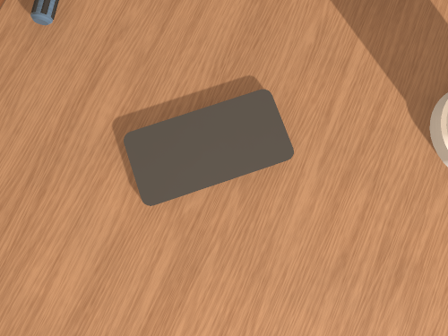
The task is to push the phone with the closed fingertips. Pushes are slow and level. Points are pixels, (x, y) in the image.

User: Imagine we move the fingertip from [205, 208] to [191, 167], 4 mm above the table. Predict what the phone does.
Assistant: It slides, and turns clockwise by about 15° (seen from above).
